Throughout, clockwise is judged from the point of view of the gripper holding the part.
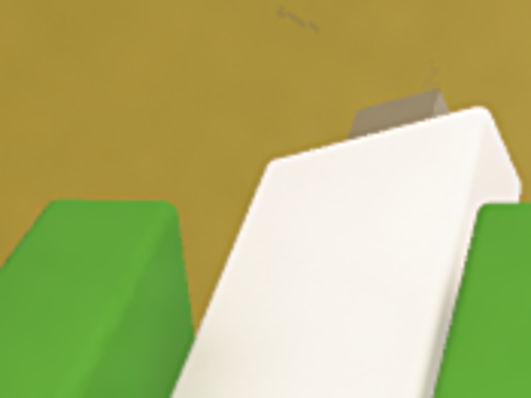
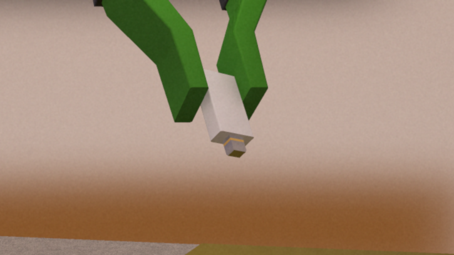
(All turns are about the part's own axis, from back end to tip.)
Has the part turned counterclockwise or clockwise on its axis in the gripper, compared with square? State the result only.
counterclockwise

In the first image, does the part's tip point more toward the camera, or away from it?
away
